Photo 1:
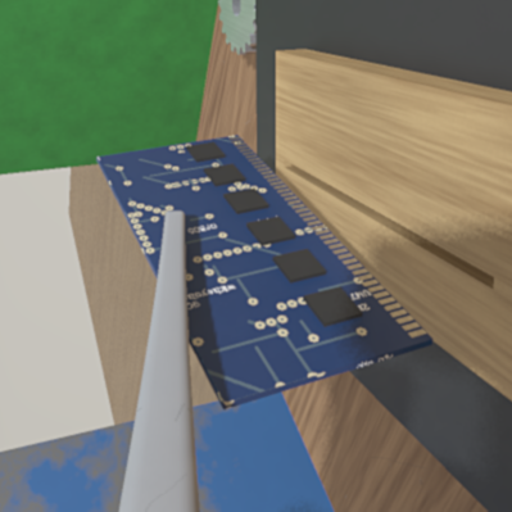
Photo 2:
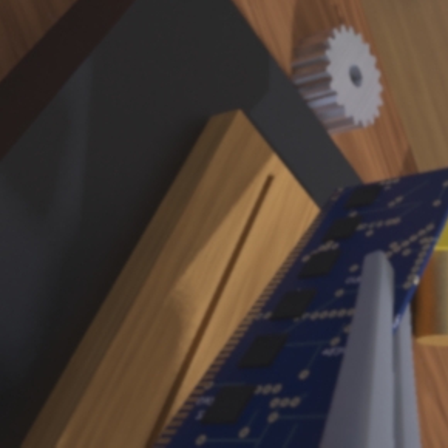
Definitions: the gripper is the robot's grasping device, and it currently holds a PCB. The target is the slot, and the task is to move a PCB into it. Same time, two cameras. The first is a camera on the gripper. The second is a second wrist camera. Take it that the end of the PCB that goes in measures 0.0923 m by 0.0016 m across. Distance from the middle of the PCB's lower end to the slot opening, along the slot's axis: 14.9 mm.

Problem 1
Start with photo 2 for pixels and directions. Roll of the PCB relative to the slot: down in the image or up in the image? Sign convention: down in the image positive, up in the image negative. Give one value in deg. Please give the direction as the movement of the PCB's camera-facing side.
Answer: -14

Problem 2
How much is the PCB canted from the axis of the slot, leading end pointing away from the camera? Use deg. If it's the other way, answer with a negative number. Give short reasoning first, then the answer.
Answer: Leading end at (257, 302)
30 mm back along its center line: (356, 290)
If it were straight, that would be at (360, 289)
The difference has a component of 4.0 px toward the camera
At about 2.34 px/mm, that's 4.0 / 2.34 = 1.7 mm
Its tail end leans asin(1.7 / 30) = 3° that way, so its leading end points away from the camera
Answer: +3

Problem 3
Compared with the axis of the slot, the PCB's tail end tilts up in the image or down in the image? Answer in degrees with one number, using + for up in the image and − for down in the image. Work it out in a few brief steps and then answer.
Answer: Leading end at (257, 302)
30 mm back along its center line: (356, 290)
If it were straight, that would be at (360, 289)
The difference has a component of 0.6 px down in the image
At about 4.56 px/mm, that's 0.6 / 4.56 = 0.1 mm
Its tail end leans asin(0.1 / 30) = 0° that way
Answer: 0
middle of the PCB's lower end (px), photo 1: (313, 215)
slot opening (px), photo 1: (363, 208)
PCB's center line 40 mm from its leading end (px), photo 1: (167, 246)
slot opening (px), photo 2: (211, 308)
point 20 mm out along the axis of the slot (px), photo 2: (274, 300)
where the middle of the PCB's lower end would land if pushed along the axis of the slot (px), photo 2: (211, 307)
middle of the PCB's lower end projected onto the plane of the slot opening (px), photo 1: (363, 208)
